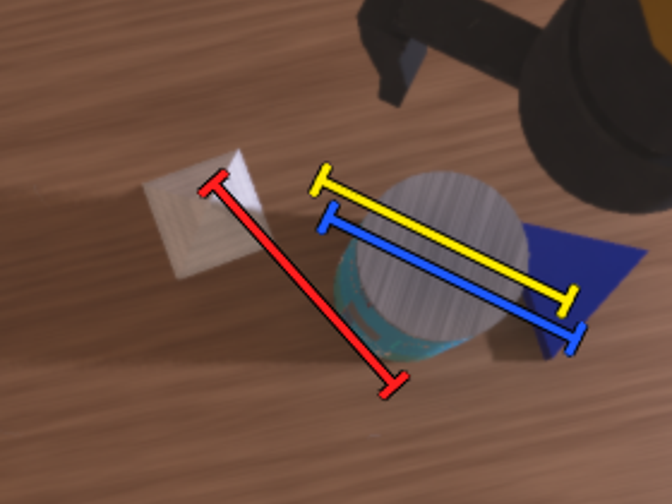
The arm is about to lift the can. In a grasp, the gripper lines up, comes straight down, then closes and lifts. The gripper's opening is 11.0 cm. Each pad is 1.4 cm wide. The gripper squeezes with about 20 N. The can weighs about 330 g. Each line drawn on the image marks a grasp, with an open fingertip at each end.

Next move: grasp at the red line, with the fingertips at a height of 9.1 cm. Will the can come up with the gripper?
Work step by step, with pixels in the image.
Open fingertips: (213, 183) and (394, 385)
Way in: clear.
Between the pads: nothing. They close 0.3 cm to the side of it.
Answer: No.
